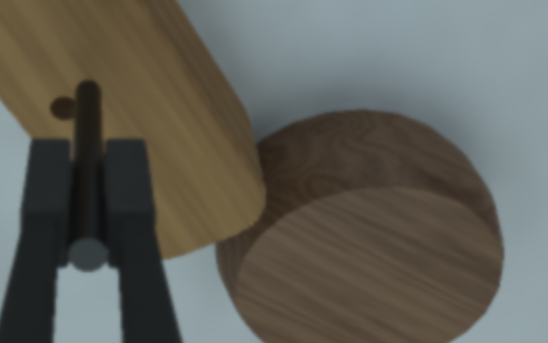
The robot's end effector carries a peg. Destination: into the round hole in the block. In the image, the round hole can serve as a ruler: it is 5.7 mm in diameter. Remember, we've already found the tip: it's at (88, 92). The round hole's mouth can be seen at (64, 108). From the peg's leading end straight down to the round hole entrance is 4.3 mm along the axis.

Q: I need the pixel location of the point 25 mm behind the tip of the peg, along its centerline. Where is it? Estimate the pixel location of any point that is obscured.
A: (88, 153)

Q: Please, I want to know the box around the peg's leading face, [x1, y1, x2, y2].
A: [74, 79, 101, 104]

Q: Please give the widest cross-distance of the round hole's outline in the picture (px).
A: 30

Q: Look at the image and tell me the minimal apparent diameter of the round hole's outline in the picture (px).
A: 24

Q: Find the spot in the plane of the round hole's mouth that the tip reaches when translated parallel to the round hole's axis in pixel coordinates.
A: (88, 78)

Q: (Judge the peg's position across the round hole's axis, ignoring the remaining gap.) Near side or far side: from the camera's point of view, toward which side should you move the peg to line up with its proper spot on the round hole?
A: Far side

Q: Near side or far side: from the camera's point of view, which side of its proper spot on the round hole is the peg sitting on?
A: Near side

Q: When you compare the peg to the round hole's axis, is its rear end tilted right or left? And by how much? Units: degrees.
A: 0.6° right

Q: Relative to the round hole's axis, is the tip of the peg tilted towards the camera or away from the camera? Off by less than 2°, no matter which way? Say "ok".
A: Away
